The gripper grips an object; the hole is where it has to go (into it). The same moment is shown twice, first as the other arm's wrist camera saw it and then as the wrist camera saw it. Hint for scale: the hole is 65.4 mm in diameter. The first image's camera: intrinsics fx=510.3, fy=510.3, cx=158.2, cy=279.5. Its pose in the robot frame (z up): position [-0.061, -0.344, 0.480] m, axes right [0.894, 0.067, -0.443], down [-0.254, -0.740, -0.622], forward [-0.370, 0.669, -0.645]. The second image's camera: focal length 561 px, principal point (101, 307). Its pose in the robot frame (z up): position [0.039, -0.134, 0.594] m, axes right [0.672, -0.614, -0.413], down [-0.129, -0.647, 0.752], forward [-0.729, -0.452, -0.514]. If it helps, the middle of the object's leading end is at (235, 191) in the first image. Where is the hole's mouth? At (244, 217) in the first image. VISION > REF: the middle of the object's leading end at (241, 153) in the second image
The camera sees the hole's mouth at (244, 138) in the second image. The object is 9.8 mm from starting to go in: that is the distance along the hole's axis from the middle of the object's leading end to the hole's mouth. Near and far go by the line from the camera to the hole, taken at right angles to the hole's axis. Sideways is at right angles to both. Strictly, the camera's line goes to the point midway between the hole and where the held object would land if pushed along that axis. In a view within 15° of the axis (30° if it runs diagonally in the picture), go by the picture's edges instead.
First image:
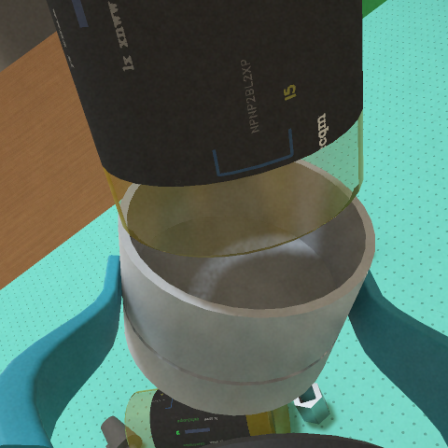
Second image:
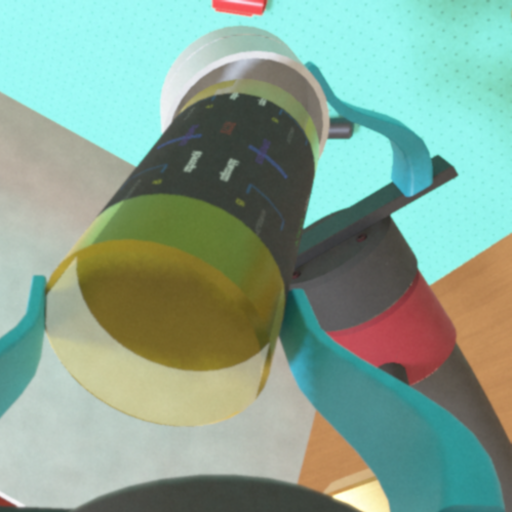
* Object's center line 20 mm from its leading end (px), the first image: (223, 117)
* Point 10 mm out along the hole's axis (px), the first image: (249, 188)
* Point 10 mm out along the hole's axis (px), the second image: (247, 147)
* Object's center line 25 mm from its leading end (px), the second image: (228, 179)
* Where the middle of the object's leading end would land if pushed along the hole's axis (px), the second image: (238, 145)
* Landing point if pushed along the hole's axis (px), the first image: (231, 219)

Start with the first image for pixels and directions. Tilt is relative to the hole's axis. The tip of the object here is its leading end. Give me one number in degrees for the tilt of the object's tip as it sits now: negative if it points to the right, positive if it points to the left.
-17°

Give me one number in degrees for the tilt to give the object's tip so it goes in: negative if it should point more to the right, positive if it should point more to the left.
+17°

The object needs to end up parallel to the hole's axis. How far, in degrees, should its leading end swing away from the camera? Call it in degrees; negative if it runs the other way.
8

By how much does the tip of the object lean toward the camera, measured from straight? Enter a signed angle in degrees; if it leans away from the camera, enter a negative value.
8°

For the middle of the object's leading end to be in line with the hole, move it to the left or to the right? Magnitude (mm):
Right, 3 mm

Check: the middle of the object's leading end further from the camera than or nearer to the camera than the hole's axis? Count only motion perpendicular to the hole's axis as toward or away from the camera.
Nearer

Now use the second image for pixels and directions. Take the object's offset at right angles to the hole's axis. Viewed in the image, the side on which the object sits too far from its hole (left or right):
Left

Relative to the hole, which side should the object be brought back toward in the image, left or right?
Right
